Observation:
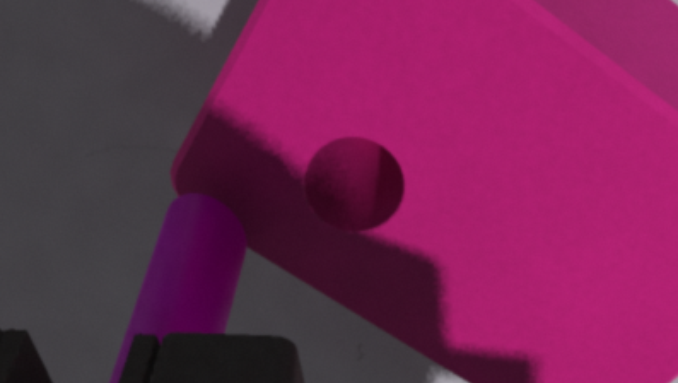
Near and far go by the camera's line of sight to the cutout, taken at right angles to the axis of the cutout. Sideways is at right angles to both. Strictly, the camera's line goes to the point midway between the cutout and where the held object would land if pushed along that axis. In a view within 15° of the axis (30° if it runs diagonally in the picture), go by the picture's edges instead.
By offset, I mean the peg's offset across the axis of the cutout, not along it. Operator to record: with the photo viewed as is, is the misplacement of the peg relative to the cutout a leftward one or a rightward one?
Leftward
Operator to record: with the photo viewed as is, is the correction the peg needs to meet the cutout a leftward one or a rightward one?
Rightward
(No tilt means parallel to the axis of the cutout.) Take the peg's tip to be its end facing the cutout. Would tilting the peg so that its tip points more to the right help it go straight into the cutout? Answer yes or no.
yes
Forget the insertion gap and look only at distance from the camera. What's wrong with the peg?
Too far from the camera.
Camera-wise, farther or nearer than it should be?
Farther
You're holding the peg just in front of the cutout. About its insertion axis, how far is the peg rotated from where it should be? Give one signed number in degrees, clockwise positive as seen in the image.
-33°
